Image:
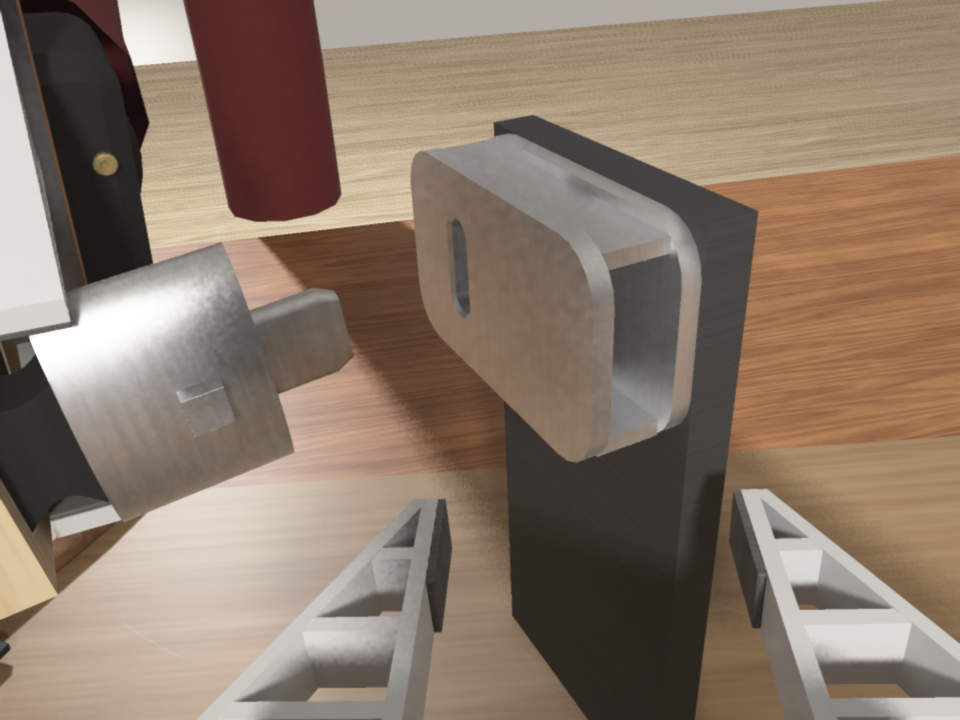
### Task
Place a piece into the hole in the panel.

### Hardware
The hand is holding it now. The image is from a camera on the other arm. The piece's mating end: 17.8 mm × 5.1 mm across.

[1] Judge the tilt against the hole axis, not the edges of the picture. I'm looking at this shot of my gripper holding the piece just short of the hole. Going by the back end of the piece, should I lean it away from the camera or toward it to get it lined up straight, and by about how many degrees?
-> Toward the camera, 3°

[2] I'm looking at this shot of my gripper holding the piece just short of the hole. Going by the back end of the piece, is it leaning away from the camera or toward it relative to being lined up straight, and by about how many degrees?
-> Away from the camera, 3°

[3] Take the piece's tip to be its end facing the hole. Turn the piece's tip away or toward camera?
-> away

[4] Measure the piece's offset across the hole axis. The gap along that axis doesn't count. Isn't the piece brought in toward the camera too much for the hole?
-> No

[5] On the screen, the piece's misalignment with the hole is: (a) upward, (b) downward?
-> (b) downward

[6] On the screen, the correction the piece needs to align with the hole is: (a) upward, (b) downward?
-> (a) upward

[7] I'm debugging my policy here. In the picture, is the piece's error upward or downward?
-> Downward

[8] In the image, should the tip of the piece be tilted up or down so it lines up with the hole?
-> down

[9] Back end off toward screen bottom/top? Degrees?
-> Toward screen bottom, 5°

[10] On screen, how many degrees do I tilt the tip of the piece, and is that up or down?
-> 5°, down
